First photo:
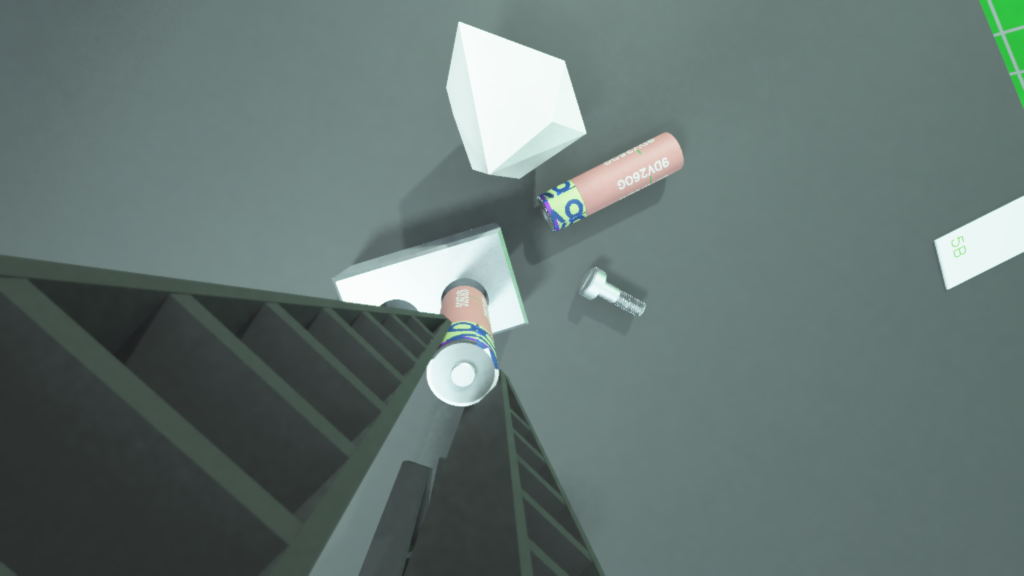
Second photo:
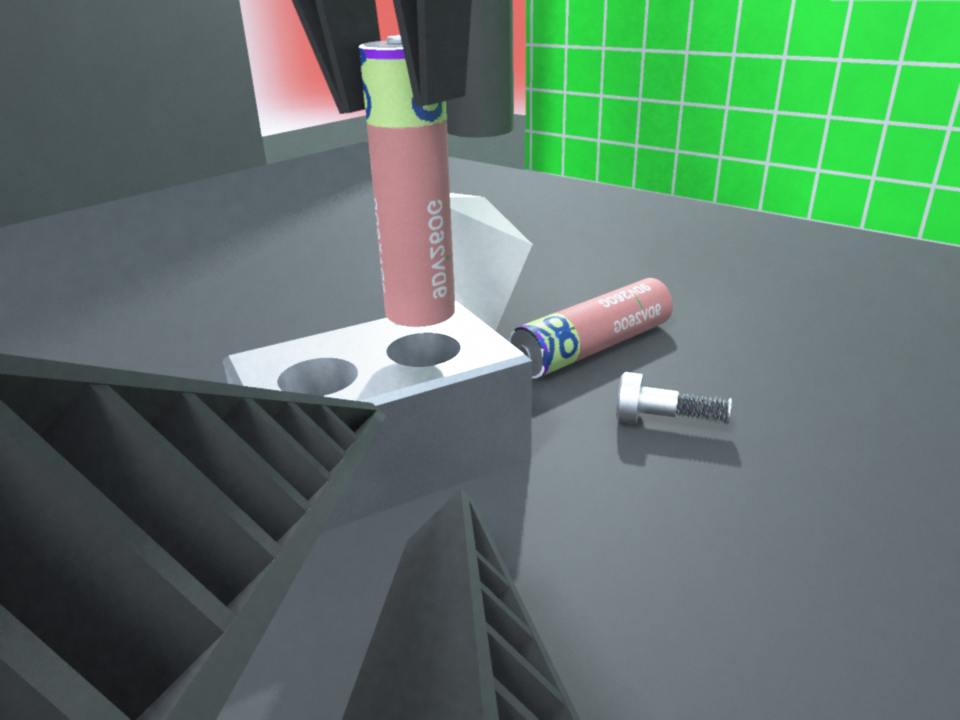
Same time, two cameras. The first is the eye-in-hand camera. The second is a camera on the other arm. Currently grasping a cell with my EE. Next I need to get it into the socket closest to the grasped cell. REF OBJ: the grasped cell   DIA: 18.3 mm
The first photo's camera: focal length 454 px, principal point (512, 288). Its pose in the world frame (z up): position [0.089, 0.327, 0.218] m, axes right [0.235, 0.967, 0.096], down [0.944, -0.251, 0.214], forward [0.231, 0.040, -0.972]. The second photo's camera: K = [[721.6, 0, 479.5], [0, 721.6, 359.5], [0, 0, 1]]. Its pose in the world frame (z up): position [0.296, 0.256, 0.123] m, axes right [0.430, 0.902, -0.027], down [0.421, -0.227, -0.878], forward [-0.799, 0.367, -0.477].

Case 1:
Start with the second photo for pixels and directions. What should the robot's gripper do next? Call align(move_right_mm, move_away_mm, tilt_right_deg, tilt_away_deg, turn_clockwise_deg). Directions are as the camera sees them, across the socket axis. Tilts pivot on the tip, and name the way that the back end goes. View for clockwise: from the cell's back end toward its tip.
align(0.1, -0.1, 0, 0, 0)

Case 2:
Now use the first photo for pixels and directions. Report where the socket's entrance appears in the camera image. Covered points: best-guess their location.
(464, 301)

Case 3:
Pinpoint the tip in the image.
(464, 308)

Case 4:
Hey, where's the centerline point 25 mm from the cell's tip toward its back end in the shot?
(464, 327)

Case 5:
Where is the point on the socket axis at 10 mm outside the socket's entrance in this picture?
(464, 308)

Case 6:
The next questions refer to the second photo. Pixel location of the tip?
(420, 313)

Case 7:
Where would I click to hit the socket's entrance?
(423, 348)

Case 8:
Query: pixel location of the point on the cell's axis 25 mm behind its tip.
(414, 220)

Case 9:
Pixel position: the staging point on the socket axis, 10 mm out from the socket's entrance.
(421, 314)

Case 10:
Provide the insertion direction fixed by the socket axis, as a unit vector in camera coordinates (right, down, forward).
[0.03, 0.88, 0.48]

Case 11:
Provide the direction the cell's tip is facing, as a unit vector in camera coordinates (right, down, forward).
[0.03, 0.88, 0.48]

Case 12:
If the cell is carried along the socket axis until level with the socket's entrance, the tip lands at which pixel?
(423, 348)

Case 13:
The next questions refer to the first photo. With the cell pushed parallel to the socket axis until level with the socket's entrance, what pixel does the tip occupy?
(464, 301)
